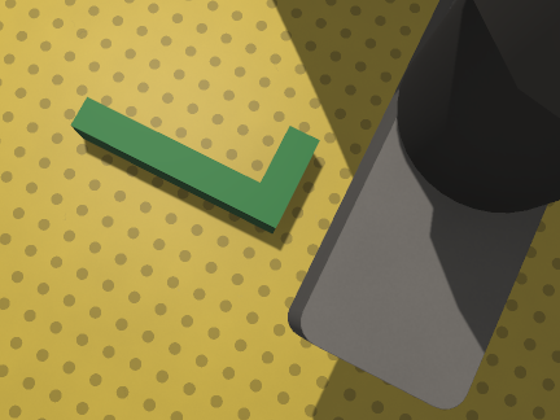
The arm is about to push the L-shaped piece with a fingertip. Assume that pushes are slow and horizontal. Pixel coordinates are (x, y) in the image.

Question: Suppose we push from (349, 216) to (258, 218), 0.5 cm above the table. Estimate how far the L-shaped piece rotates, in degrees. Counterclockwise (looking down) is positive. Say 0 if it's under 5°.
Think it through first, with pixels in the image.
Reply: In the image, it goes mostly left.
The center of mass is at (205, 167).
The push's line passes below the center of mass.
Pushing left, below the center of mass, turns it clockwise.
Answer: -6
